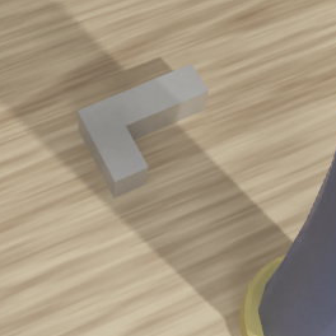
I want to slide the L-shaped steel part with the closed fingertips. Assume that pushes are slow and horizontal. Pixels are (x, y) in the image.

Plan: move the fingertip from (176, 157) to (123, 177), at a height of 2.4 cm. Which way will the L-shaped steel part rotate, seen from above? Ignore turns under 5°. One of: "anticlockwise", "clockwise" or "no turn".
clockwise
